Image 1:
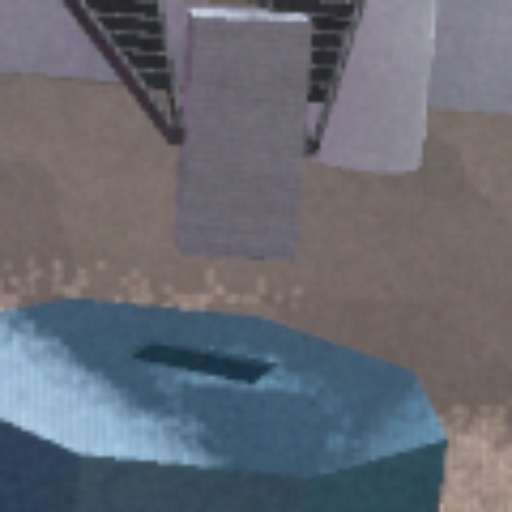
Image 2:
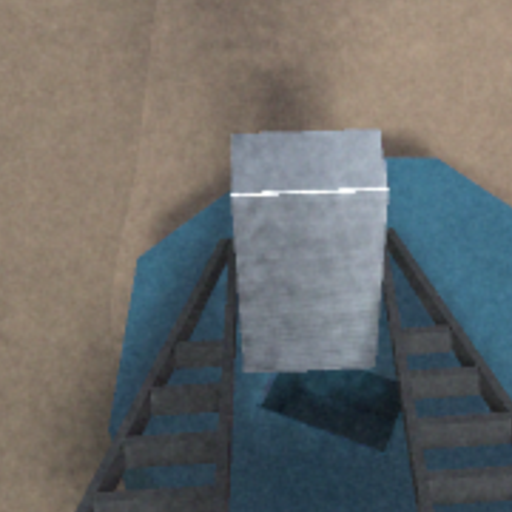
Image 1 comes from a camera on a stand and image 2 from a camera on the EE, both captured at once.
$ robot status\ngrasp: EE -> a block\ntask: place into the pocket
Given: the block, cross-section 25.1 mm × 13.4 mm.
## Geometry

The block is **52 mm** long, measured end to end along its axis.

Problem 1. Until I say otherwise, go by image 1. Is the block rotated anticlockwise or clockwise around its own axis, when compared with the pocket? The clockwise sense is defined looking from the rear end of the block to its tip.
anticlockwise
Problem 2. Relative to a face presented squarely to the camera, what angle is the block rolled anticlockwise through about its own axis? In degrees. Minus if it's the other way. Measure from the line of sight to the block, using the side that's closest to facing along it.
+9
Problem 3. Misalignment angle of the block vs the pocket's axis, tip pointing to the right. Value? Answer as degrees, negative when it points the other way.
+2
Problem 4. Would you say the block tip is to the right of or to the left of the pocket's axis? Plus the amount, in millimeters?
right, 5 mm
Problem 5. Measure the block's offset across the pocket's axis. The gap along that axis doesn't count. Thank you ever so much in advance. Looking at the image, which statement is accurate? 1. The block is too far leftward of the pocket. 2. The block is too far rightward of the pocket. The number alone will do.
2
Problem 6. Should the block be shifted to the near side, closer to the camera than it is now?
Yes
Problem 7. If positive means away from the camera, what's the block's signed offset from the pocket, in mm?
+3 mm
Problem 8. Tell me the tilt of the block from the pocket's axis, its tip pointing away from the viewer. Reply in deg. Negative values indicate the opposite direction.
-1
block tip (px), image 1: (233, 251)
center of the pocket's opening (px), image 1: (200, 359)
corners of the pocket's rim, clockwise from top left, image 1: (128, 355), (153, 338), (272, 364), (250, 382)
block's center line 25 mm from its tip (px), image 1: (241, 137)
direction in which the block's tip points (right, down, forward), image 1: [-0.05, 0.99, 0.11]
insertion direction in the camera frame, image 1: [-0.09, 0.99, 0.12]
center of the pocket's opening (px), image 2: (335, 393)
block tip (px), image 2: (308, 339)
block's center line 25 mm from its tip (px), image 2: (308, 261)
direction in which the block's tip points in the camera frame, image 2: [0.00, 0.78, 0.63]
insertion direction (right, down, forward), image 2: [0.03, 0.78, 0.62]
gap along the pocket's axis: 24 mm
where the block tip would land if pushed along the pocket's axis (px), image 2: (312, 406)
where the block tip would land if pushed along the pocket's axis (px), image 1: (222, 358)
